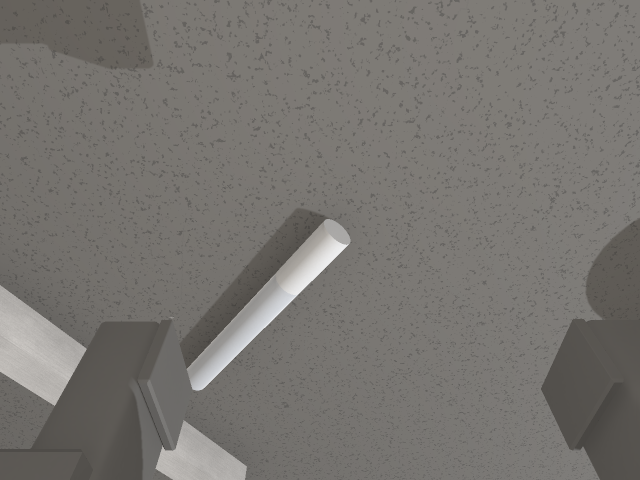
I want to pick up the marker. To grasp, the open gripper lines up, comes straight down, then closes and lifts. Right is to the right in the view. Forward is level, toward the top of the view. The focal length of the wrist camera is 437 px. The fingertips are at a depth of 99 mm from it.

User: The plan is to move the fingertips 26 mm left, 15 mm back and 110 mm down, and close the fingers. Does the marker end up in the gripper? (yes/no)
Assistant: no
